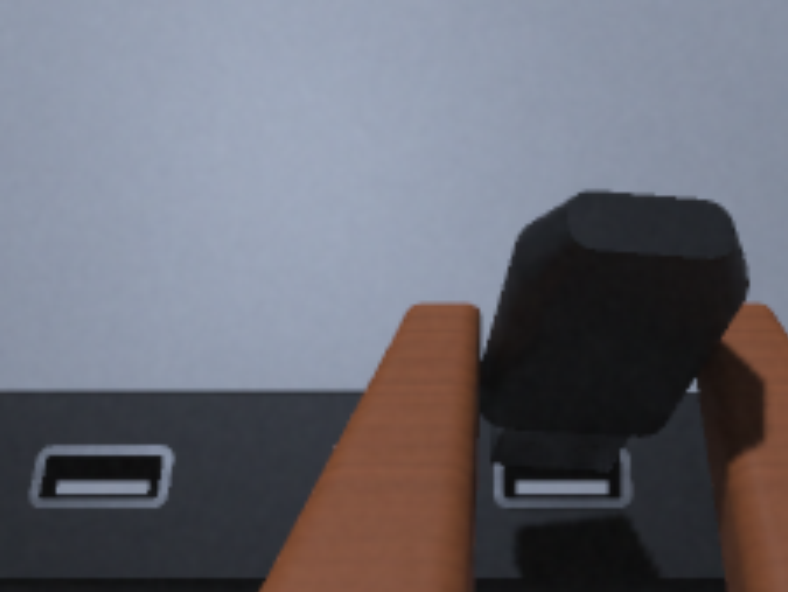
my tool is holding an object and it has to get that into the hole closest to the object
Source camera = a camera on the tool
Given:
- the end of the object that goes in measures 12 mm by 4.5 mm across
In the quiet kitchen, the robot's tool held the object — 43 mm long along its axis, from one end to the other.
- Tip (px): (550, 446)
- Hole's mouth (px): (562, 476)
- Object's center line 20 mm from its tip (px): (589, 361)
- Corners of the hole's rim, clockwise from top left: (503, 454), (620, 454), (622, 499), (503, 499)
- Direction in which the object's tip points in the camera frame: [-0.15, 0.51, 0.85]
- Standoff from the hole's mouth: 8.6 mm
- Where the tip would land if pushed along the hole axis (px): (548, 478)

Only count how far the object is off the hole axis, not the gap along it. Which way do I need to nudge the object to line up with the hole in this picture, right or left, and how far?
Right, 1.4 mm

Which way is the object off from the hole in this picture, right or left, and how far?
Left, 1.4 mm
